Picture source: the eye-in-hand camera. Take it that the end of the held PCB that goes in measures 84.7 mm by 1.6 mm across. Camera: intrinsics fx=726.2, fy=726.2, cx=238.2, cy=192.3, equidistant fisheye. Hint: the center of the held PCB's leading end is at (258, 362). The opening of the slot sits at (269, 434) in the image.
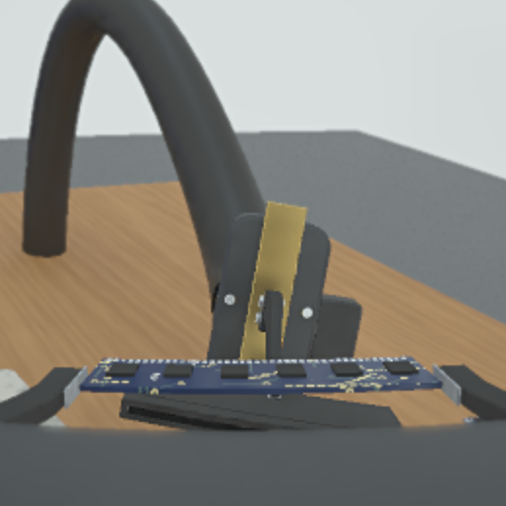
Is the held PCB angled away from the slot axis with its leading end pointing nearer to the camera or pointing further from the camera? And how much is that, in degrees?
2° further

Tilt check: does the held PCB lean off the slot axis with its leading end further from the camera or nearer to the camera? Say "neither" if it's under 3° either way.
neither

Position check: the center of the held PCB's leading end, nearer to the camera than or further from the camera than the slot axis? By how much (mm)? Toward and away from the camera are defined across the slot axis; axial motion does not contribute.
25.8 mm nearer

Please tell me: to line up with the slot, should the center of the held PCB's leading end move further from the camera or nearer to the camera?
further

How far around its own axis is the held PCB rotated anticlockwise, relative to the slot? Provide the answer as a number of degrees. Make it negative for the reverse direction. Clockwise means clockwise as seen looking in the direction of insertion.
+10

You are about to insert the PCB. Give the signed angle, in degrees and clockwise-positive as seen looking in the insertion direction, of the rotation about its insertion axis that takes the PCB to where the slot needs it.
+10°

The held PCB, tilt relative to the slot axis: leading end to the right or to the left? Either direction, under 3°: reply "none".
none

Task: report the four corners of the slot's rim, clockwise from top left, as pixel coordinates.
(131, 406), (404, 448), (402, 456), (130, 413)

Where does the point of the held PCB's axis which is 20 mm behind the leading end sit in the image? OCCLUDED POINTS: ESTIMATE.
(260, 379)

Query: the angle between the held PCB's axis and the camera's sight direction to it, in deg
12

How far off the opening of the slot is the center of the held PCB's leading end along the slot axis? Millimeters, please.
13.5 mm

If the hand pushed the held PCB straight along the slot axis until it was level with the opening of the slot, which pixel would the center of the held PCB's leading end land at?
(257, 351)

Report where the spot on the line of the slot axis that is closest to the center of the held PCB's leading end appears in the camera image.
(271, 450)

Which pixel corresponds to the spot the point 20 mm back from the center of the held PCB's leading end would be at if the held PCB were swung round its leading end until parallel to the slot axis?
(260, 382)
